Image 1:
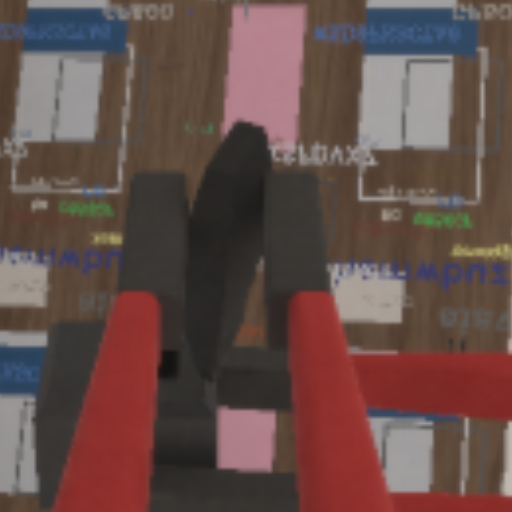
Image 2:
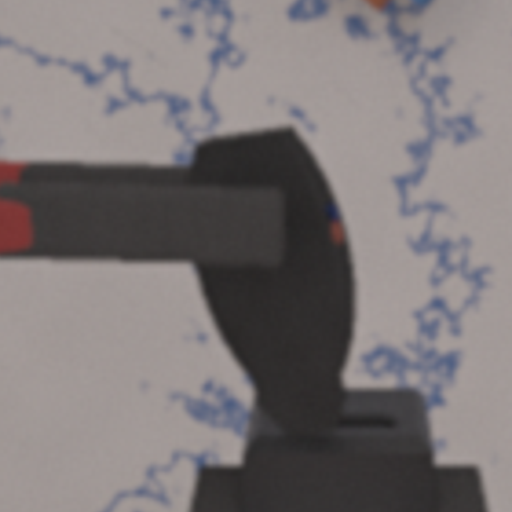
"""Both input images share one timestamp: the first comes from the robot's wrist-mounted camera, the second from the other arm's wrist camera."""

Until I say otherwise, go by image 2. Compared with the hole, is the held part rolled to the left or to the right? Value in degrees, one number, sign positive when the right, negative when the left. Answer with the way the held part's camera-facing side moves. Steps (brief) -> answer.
Across its tip, its midline runs from [288, 432] to [338, 429]
Matched to the hole, that would run from [286, 436] to [340, 425]
So it's rolled about 20° to the left
=> -20

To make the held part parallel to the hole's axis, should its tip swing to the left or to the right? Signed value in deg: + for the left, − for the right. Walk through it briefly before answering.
Tip at [313, 430]
30 mm back along its center line: [255, 188]
If it were straight, that would be at [311, 178]
The difference has a component of 55.1 px to the left
At about 8.89 px/mm, that's 55.1 / 8.89 = 6.2 mm
Its tail end leans asin(6.2 / 30) = 12° that way, so its tip points to the right
=> +12

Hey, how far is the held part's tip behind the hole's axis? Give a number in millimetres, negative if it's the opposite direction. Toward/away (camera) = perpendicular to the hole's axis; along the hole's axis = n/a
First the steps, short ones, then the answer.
Image 2: tip at [313, 430], hole at [348, 420]
Image 1: tip at [214, 364], hole at [161, 354]
Let g be the gap along the axis, d the offset away from image 2's camera, and s the offset to the right in image 2
s ≈ -4.3 mm
In image 2 it looks -1.3 mm out along the axis: 0.95 g + 0.31 d = -1.3
In image 1 it looks 6.9 mm across the axis (right is positive): -1.0 d + 0.04 s = 6.9
Solving: g = 0.9 mm, d = -7.1 mm
=> -7.1

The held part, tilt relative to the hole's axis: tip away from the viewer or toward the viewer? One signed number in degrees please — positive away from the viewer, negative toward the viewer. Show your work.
If it were straight, the held part would be seen about 72° from end-on
It's seen about 68° from end-on
Its tail end leans 72 - 68 = 4° toward the viewer, so its tip points away from the viewer
=> +4
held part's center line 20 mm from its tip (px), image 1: [225, 250]
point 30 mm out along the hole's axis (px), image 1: [155, 152]
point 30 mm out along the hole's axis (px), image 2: [349, 177]
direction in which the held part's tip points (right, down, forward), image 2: [0.21, 0.88, 0.43]
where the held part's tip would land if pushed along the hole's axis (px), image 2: [313, 438]
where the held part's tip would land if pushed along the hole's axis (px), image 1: [214, 371]

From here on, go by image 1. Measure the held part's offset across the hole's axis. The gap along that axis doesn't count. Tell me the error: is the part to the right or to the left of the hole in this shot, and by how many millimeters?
To the right, 7.0 millimeters
